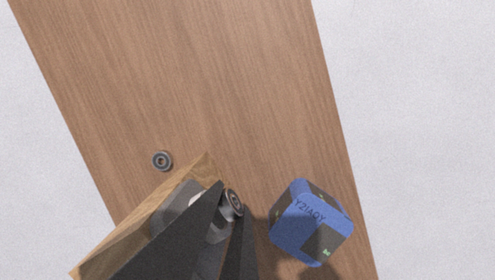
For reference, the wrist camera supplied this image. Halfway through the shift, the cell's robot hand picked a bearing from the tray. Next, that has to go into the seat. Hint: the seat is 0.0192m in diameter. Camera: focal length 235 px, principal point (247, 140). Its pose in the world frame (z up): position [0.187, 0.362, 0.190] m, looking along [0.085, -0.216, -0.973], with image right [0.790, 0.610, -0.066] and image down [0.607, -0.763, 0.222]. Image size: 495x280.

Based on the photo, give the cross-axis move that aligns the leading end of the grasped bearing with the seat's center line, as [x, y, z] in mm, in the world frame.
[-0.9, 0.3, 3.4]
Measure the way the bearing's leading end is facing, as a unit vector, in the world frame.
[-0.34, -0.94, 0.00]
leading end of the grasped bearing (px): (225, 206)
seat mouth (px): (216, 212)
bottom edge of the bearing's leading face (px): (232, 221)
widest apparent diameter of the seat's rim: 34 px
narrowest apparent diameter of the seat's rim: 15 px
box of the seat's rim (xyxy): [205, 197, 226, 228]
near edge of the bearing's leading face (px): (219, 210)
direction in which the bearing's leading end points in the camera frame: [-0.84, 0.51, 0.17]
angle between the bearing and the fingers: 90°
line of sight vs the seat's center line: 65°
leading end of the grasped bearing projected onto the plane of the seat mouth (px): (218, 210)
